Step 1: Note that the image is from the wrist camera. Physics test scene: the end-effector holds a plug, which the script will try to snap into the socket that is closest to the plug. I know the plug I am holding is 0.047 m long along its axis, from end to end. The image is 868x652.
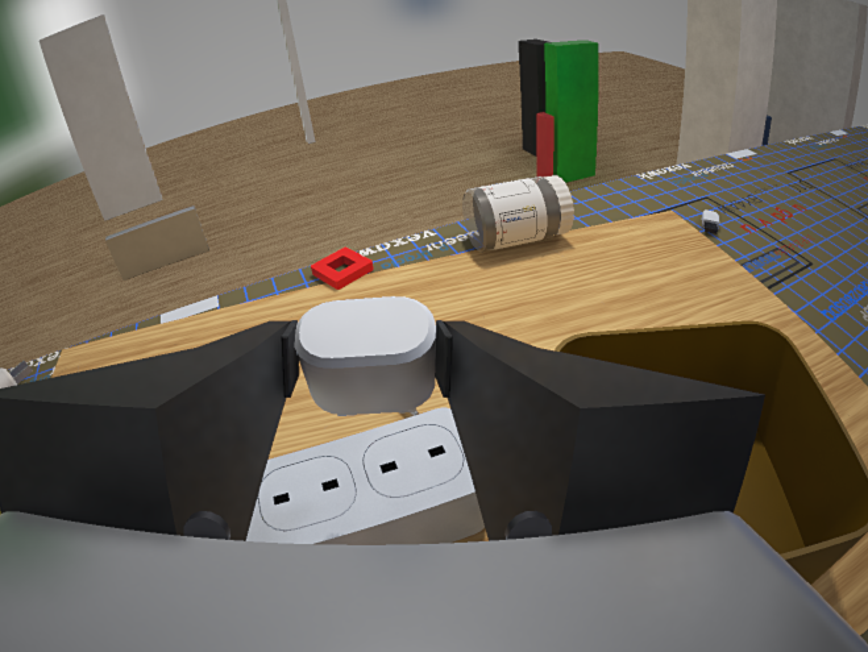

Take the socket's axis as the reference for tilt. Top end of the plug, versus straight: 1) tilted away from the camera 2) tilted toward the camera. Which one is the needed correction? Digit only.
1
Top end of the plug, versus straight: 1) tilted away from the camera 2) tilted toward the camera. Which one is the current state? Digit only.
2
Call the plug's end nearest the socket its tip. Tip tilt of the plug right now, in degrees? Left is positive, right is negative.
+2°
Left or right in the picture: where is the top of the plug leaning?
Right
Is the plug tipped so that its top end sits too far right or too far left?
right
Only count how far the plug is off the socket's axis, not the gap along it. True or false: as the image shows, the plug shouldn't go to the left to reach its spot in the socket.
True
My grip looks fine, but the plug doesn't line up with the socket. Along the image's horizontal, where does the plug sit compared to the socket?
To the left of it.
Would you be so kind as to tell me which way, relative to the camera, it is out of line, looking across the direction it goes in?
Toward the camera
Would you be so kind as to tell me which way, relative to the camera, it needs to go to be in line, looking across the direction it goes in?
Away from the camera
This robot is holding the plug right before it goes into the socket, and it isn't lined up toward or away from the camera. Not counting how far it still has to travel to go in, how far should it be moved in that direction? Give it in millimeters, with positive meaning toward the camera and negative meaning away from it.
-8 mm
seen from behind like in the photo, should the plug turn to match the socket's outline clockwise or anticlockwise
anticlockwise
